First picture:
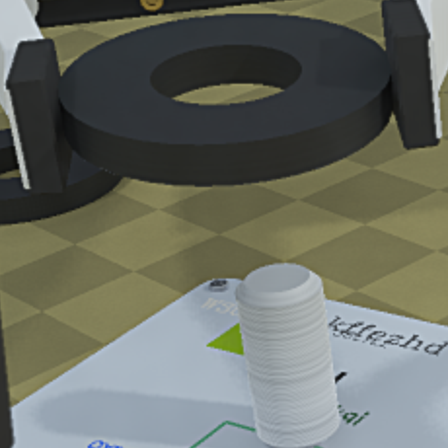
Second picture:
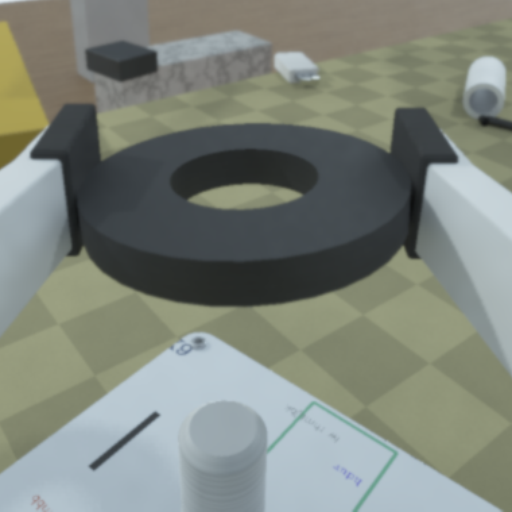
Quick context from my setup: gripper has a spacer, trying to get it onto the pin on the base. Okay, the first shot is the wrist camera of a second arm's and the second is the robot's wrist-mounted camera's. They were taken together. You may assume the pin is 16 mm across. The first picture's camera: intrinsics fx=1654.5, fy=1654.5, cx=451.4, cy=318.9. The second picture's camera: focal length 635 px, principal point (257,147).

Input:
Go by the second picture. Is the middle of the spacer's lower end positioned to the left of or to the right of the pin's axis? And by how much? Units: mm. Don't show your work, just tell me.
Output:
3.9 mm right
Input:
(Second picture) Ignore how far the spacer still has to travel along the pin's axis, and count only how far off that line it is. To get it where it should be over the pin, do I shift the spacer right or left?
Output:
left
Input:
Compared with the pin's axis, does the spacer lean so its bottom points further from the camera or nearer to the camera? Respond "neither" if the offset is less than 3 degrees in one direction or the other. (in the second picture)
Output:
Nearer
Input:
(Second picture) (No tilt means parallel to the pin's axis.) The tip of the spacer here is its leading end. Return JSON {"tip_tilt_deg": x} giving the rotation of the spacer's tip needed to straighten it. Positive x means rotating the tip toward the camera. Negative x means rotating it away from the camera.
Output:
{"tip_tilt_deg": -4}
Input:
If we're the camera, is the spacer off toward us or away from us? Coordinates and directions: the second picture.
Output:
away from us
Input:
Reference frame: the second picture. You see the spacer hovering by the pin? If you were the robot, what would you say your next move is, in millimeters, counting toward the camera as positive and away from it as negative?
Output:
+11.8 mm
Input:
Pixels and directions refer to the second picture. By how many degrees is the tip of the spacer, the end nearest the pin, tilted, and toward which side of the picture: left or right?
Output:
3° to the right
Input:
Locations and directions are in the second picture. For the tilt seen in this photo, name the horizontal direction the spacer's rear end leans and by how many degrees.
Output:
Left, 3°
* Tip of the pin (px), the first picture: (277,277)
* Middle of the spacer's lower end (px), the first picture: (230,113)
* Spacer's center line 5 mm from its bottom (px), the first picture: (227,85)
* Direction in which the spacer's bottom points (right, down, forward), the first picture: [0.02, 0.85, 0.52]
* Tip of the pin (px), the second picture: (222,427)
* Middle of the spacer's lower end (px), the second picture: (245,214)
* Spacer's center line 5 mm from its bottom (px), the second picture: (244,187)
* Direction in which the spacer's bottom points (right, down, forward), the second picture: [0.03, 0.93, 0.36]
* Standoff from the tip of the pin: 36.5 mm
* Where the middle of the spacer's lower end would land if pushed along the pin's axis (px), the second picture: (244,377)
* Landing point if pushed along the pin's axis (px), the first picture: (259,309)
